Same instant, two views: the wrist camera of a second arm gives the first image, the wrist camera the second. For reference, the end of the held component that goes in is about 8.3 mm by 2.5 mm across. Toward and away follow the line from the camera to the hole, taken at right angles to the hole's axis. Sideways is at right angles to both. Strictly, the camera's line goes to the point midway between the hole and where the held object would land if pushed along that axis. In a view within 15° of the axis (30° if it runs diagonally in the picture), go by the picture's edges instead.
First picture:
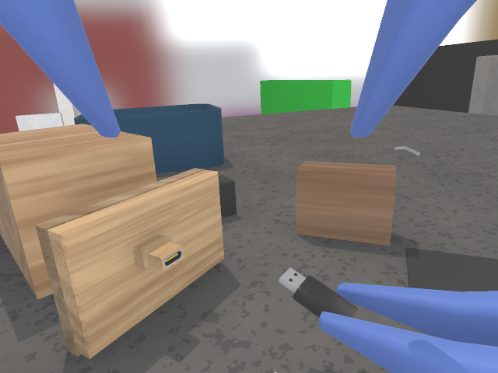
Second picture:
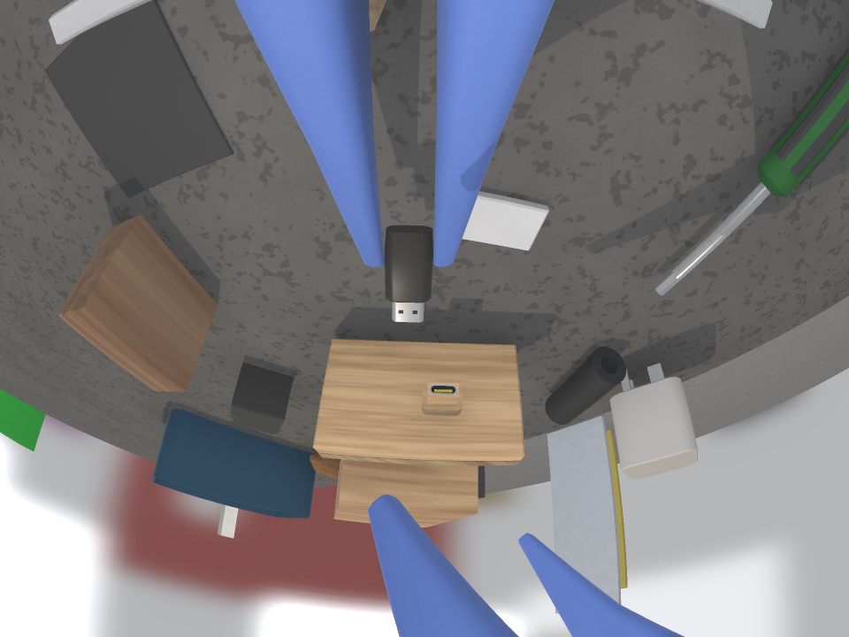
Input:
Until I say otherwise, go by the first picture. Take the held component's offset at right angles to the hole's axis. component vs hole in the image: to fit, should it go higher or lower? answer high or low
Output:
low
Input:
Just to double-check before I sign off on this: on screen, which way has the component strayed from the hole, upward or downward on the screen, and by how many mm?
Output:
Upward, 6.6 mm
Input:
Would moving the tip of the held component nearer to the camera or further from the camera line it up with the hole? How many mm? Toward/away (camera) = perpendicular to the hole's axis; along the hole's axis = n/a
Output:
9.2 mm nearer
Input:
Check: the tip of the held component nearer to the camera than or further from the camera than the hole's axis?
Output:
further
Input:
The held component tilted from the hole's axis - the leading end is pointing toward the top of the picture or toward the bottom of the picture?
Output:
up
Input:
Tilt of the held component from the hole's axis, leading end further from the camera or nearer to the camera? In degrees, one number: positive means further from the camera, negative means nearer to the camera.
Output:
-13
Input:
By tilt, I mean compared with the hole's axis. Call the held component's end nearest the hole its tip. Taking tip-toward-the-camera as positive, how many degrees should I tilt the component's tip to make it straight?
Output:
-13 degrees
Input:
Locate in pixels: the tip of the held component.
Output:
(284, 274)
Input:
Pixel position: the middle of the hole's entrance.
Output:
(173, 258)
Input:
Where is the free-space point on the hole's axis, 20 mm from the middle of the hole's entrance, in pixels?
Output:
(213, 271)
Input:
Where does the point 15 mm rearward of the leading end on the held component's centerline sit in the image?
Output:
(321, 300)
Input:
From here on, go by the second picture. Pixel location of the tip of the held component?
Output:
(407, 320)
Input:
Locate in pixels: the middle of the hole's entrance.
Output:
(443, 389)
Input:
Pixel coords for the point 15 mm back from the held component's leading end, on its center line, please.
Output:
(408, 269)
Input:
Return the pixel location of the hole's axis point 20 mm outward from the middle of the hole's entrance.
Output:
(446, 363)
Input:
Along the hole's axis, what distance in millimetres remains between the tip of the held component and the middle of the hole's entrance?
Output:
42.2 mm
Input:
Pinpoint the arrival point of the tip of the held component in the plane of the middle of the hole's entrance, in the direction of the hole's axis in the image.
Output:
(412, 387)
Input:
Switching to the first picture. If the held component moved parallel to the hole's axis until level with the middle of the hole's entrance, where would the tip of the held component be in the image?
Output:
(192, 246)
